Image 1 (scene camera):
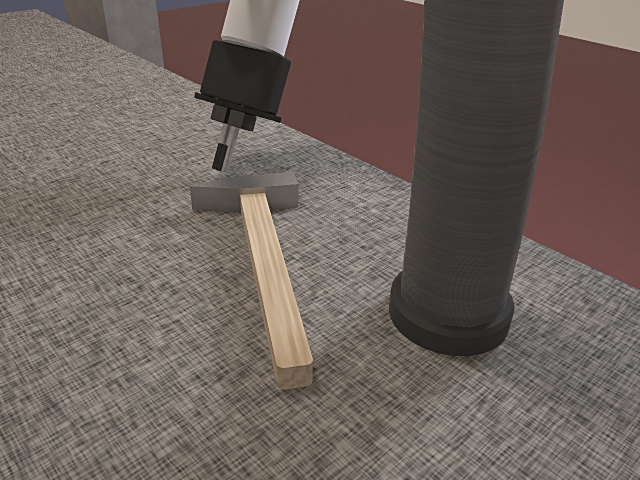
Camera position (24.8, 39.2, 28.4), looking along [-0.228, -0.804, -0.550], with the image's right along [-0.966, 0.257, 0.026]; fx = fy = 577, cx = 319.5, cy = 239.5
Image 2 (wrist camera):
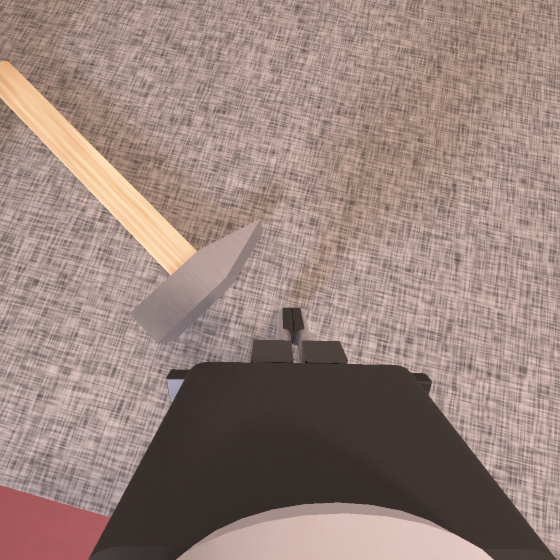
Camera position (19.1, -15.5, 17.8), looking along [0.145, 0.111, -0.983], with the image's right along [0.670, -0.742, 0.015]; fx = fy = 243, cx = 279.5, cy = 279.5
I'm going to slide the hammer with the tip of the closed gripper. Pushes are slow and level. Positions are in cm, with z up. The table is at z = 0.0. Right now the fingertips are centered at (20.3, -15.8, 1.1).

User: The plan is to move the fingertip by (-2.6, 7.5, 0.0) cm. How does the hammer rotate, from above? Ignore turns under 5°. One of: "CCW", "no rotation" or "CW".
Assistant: no rotation
